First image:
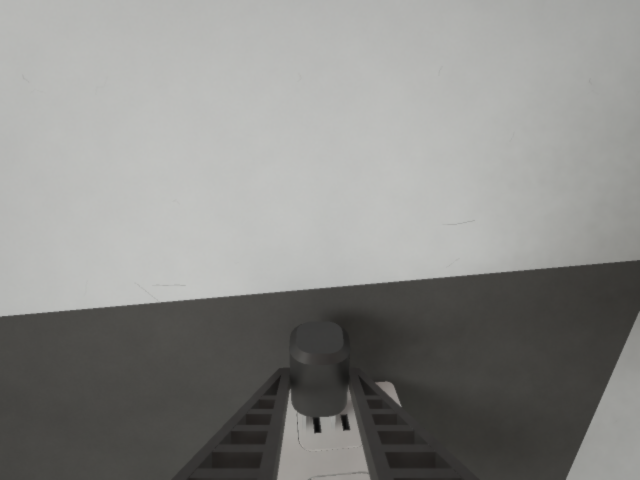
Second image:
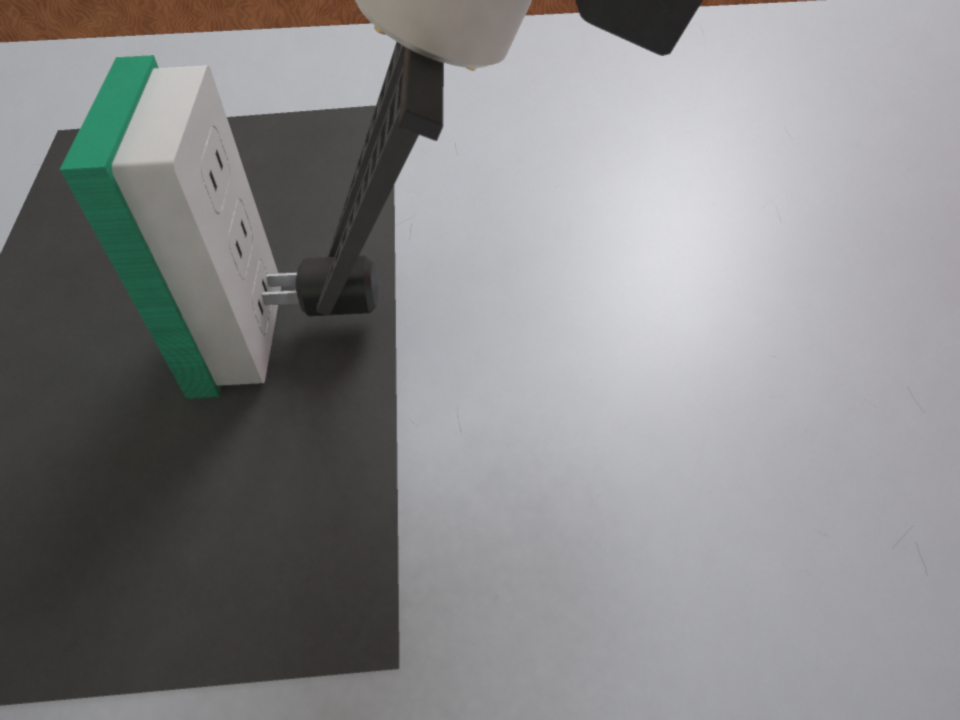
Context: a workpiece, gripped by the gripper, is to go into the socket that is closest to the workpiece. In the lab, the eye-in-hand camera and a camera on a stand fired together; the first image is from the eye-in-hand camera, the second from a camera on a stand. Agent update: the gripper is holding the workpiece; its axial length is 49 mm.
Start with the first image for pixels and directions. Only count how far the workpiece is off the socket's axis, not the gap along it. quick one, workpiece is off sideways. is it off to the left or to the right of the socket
to the left

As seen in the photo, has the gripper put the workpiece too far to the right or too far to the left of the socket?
It has put it too far to the left.

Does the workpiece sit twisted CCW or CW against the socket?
It sits twisted 5° CW.

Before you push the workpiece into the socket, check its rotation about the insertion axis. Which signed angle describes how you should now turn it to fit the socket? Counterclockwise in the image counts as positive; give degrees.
+5°
